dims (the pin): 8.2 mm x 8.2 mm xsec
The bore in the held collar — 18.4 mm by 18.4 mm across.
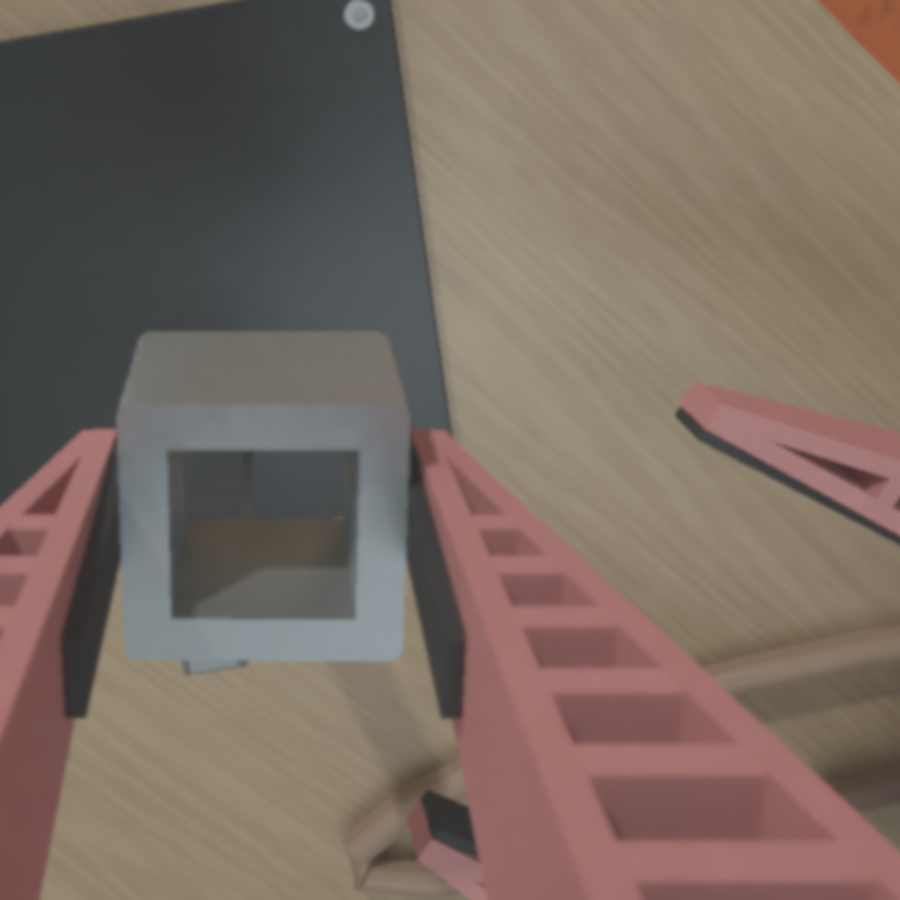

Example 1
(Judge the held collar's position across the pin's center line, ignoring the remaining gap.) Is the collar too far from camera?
No

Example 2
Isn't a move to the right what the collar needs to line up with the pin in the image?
No

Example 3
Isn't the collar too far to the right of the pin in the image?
Yes

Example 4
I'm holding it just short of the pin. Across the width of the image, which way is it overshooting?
To the right.

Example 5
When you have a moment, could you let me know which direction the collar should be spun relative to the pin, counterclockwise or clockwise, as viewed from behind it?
Counterclockwise

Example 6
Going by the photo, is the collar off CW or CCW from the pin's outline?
It's off 9.7° CW.

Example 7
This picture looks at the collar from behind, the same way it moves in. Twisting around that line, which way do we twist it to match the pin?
Counterclockwise.
